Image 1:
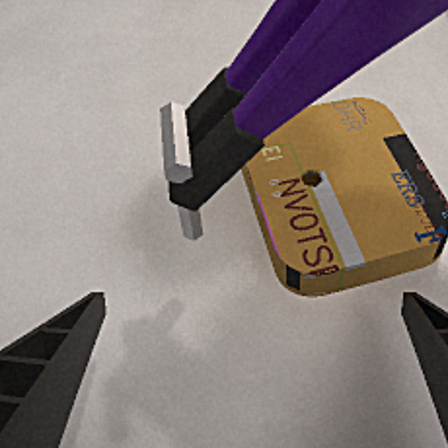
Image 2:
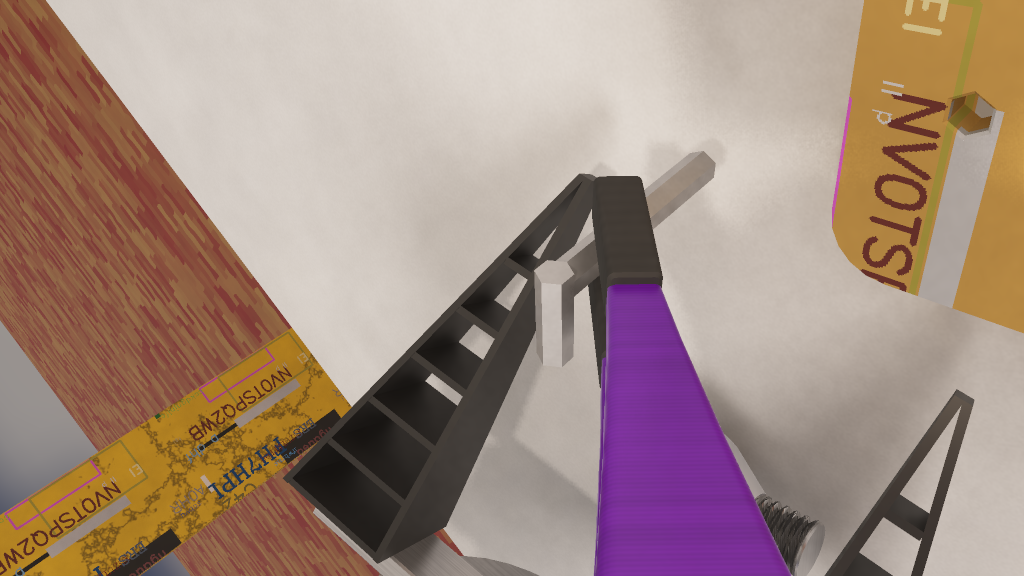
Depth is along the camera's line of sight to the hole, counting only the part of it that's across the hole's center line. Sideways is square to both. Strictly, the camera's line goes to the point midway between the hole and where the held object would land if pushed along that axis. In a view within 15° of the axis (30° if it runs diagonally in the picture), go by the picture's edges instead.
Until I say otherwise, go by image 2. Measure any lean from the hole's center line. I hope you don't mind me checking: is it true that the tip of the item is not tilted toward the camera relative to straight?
No
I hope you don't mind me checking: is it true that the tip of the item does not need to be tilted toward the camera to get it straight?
Yes
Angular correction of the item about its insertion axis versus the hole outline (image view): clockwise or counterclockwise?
counterclockwise
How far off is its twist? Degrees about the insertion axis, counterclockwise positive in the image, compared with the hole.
-5
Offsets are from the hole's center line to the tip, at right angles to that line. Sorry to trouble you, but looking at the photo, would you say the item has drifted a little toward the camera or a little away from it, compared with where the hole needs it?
away
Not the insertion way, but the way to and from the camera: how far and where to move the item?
35 mm closer to the camera
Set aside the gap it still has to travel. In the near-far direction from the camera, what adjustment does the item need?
Move it nearer the camera.
